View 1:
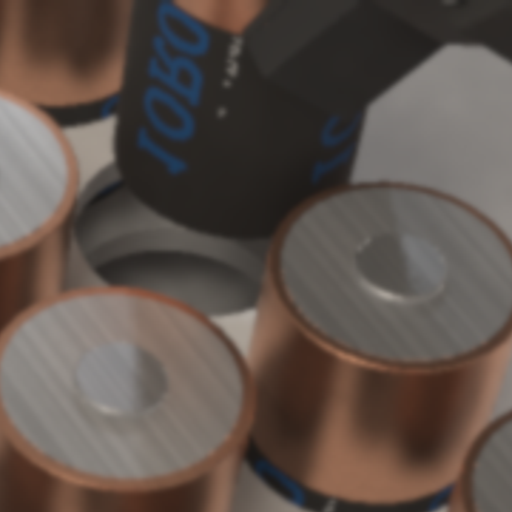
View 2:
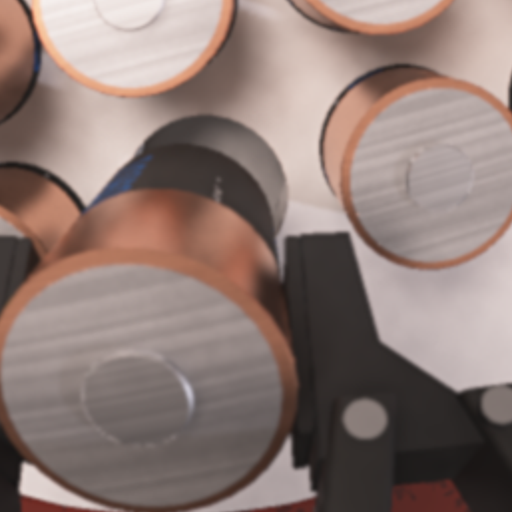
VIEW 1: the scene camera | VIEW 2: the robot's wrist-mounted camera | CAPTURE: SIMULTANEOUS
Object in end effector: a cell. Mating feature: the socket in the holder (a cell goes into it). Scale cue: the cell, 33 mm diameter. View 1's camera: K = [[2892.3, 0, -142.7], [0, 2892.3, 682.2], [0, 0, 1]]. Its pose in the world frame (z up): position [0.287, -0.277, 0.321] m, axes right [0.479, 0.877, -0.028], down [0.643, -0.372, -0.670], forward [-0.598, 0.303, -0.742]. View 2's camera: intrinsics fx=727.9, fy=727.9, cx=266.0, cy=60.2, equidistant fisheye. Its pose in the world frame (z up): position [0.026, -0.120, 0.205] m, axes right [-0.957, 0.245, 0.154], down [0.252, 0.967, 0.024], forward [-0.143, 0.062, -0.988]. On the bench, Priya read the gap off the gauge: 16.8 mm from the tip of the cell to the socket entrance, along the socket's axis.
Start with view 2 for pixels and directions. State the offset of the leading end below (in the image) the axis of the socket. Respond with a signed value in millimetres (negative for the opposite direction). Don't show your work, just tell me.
2
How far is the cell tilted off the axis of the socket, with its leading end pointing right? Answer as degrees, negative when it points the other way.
0.0
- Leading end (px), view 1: (232, 154)
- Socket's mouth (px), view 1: (192, 228)
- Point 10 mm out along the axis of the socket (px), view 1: (202, 177)
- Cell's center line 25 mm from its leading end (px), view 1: (259, 13)
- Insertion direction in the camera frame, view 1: [-0.03, 0.58, 0.81]
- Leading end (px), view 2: (183, 231)
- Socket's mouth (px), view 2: (205, 196)
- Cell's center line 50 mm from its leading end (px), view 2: (150, 351)
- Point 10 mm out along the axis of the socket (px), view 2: (202, 209)
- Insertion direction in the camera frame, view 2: [-0.03, -0.06, 1.00]
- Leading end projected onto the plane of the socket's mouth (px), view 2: (190, 208)
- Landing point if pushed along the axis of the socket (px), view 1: (215, 241)
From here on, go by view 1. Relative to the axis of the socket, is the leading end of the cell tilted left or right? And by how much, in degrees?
0.0 degrees
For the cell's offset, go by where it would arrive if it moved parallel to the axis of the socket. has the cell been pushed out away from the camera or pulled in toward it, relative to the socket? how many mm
pulled in toward the camera, 2 mm
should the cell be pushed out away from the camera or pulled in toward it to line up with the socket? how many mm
pushed out away from the camera, 2 mm
